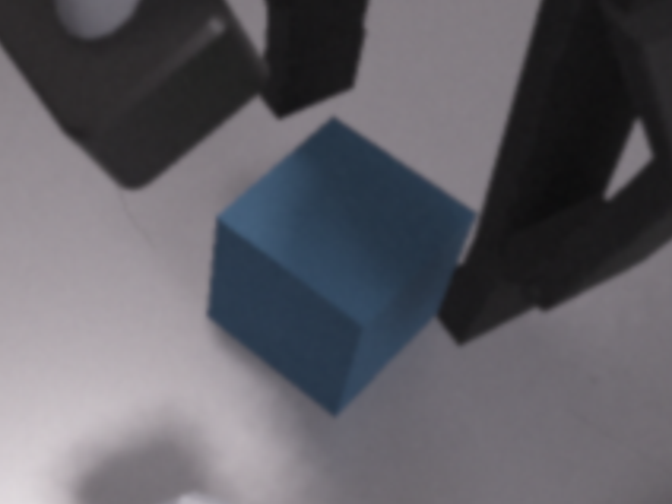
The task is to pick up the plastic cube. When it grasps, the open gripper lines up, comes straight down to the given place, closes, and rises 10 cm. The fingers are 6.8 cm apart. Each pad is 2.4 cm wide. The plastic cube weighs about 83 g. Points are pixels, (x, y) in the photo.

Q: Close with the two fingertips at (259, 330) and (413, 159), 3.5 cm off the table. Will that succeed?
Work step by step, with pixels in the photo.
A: Way in: clear.
The fingers overlap it by 1.0 cm from their tips.
Width at the pads: 4.6 cm
Once gripped, the pads press on it head-on.
Weight: about 83 g
Center of mass: (334, 267), 0.1 cm horizontally from the middle of where it's gripped
The pads can hold that.
Answer: Yes.
